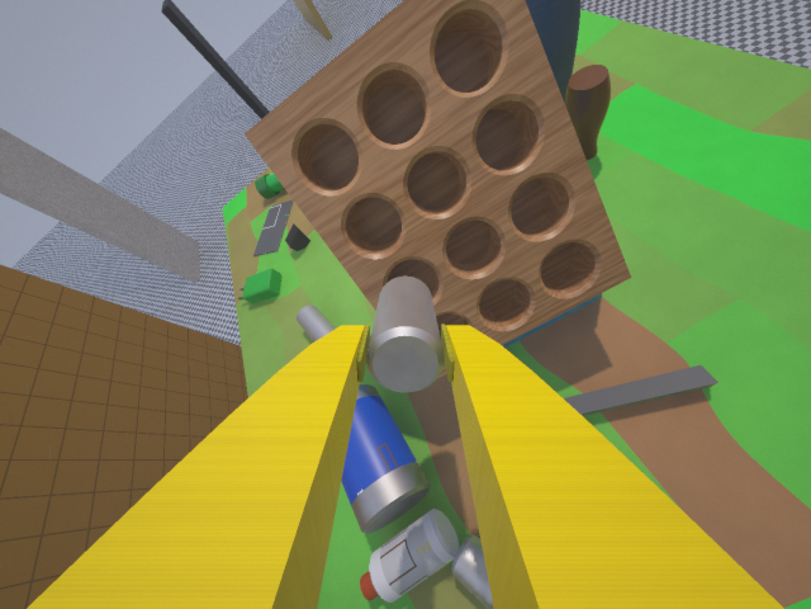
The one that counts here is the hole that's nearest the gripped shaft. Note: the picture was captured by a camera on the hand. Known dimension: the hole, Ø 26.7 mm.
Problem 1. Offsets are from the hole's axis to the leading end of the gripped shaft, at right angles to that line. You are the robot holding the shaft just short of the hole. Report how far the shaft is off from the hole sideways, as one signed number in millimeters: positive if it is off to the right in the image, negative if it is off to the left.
-3.8 mm
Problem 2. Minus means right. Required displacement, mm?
-3.8 mm
